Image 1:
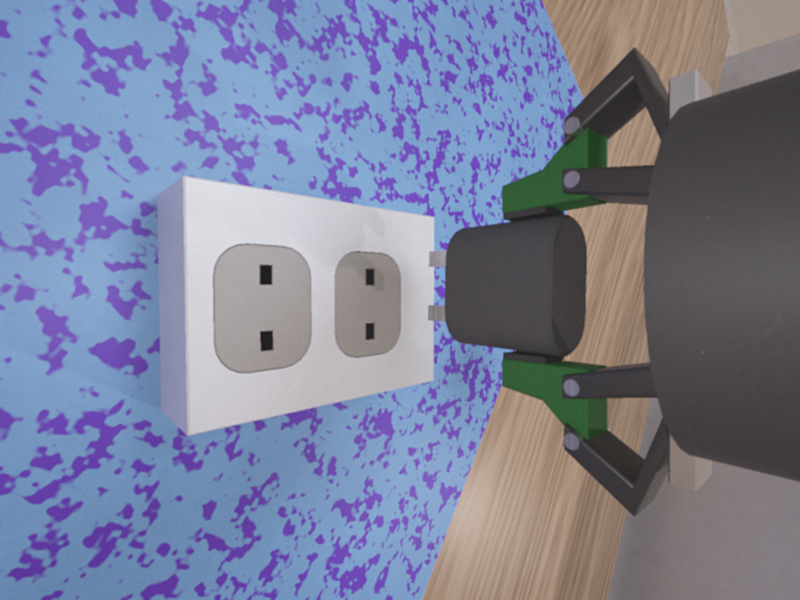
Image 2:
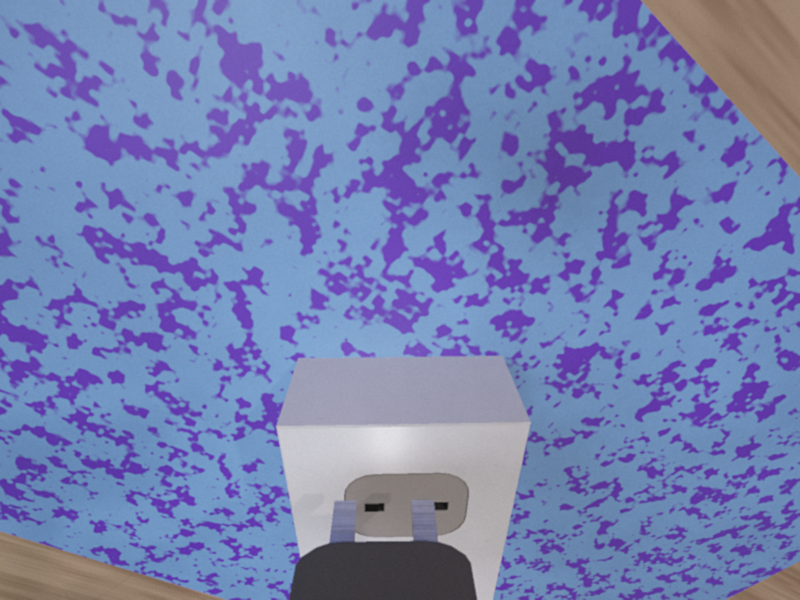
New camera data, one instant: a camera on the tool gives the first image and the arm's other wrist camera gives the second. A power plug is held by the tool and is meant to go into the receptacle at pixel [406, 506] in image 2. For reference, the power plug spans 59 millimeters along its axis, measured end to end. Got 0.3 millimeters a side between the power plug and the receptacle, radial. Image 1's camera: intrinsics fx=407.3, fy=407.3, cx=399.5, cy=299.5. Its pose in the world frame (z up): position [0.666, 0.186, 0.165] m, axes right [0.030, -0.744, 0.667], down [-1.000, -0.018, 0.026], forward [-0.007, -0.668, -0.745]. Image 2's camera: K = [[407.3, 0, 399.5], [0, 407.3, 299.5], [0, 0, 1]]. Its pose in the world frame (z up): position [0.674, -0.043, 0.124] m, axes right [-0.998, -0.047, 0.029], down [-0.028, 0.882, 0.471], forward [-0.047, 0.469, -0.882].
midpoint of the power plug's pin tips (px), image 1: (430, 286)
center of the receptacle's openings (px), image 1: (370, 304)
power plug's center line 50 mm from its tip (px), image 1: (543, 286)
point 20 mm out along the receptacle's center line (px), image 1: (403, 306)
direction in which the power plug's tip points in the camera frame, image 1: [-0.67, -0.03, 0.74]
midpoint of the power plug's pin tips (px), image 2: (384, 503)
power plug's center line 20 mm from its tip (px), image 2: (383, 577)
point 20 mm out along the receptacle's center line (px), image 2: (409, 568)
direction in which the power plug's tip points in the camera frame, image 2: [-0.03, -0.47, 0.88]
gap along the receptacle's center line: 14 mm
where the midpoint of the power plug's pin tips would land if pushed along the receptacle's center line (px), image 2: (384, 464)
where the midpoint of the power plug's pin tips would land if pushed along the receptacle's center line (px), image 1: (408, 286)
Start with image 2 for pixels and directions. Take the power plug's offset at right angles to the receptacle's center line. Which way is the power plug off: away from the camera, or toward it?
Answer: toward
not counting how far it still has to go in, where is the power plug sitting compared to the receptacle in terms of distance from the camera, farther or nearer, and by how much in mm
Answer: nearer, 21 mm
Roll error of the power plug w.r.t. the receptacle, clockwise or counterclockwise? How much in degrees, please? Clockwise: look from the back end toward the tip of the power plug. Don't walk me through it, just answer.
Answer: clockwise, 1°
